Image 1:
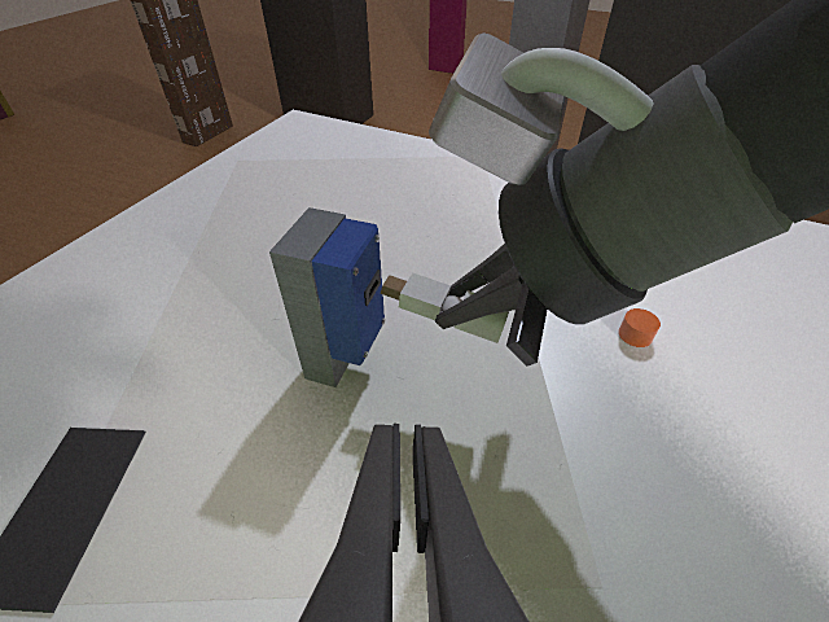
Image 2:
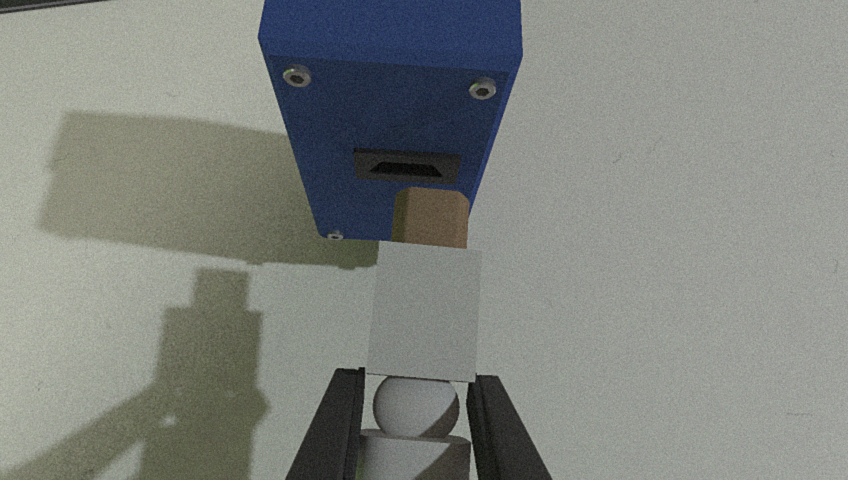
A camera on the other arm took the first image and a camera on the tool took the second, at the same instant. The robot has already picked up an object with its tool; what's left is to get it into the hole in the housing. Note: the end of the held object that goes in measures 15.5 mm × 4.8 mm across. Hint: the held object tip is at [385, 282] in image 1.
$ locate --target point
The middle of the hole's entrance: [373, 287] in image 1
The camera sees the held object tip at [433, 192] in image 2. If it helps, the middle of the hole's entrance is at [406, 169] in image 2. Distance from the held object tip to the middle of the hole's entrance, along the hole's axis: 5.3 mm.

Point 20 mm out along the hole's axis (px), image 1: [405, 295]
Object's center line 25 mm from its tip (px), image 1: [425, 296]
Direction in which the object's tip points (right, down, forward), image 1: [-0.93, -0.33, 0.17]
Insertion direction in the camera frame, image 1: [-0.95, -0.22, 0.23]
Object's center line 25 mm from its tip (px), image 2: [423, 314]
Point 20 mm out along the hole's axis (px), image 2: [401, 259]
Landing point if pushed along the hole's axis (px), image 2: [434, 170]
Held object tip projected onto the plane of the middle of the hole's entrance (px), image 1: [377, 281]
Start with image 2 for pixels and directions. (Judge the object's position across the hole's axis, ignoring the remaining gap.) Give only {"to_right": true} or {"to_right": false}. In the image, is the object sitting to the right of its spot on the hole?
{"to_right": true}
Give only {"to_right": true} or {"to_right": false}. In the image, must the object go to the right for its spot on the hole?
{"to_right": false}
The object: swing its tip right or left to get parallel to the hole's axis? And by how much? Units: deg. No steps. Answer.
2° left
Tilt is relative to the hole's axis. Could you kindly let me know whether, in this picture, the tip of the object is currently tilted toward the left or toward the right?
The tip is tilted toward the right.
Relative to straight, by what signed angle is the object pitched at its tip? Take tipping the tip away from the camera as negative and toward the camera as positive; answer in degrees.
+7°
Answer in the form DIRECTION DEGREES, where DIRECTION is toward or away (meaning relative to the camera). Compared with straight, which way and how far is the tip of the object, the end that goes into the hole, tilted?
toward 7
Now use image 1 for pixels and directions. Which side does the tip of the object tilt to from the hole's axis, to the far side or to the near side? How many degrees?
3° to the near side
